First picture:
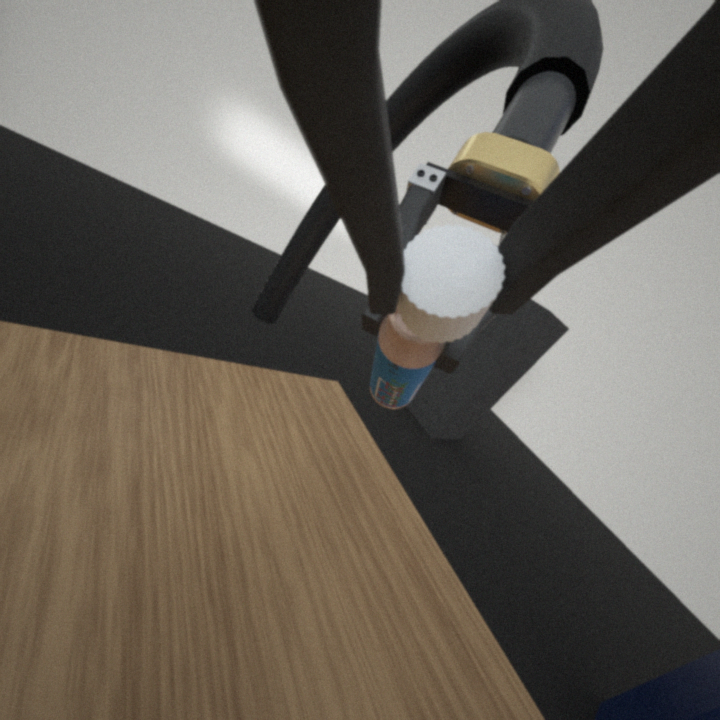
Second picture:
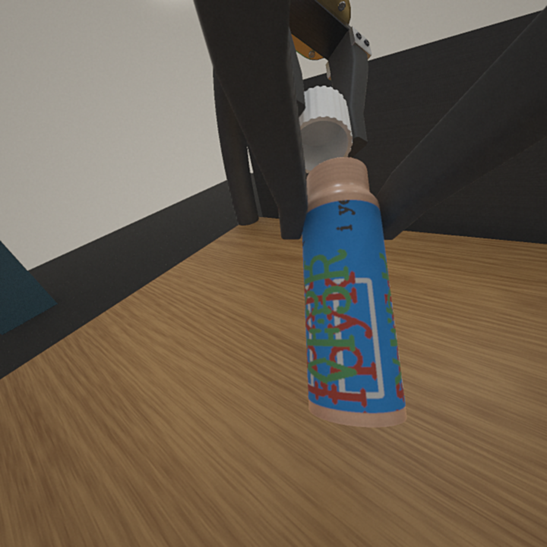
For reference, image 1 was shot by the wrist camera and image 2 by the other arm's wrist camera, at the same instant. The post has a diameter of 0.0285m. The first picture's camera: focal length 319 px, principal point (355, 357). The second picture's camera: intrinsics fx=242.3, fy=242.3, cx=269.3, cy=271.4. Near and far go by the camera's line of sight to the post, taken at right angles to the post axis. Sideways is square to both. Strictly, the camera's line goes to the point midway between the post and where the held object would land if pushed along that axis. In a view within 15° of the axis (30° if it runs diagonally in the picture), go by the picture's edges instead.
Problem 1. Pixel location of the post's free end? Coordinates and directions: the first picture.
(419, 315)
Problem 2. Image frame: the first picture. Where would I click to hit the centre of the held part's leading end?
(439, 302)
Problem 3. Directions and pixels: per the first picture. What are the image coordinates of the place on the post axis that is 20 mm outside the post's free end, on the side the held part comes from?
(429, 289)
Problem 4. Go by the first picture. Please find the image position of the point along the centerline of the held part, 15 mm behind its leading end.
(445, 285)
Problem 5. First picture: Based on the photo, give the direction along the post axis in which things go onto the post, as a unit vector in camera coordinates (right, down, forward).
[-0.01, 0.40, 0.92]
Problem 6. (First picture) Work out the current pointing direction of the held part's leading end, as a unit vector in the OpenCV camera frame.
[0.13, 0.26, 0.96]
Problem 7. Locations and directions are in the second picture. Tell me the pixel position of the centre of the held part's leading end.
(319, 148)
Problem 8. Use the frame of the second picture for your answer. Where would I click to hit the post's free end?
(335, 177)
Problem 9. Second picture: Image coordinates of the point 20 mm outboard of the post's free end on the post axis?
(333, 143)
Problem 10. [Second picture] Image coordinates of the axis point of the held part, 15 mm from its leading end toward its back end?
(318, 130)
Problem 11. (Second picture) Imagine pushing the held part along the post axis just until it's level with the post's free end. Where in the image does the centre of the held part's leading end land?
(321, 182)
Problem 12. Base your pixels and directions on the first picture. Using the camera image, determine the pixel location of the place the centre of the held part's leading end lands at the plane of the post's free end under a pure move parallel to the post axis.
(428, 327)
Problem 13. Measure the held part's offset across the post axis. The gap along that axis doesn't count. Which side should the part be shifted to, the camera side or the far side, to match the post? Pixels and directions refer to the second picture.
The camera side, 2 mm.
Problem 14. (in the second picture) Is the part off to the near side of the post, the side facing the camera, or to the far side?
far
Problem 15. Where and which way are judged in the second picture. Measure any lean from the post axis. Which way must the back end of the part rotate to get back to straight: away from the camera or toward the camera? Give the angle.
Toward the camera, 11.8°
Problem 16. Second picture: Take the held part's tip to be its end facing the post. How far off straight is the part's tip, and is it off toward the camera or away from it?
11.8°, toward the camera
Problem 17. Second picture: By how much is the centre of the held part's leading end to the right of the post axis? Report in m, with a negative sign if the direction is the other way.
-0.007
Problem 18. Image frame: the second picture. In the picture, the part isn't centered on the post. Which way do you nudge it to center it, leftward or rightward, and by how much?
Rightward, 7 mm
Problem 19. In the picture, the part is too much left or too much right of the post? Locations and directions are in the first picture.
Too much right
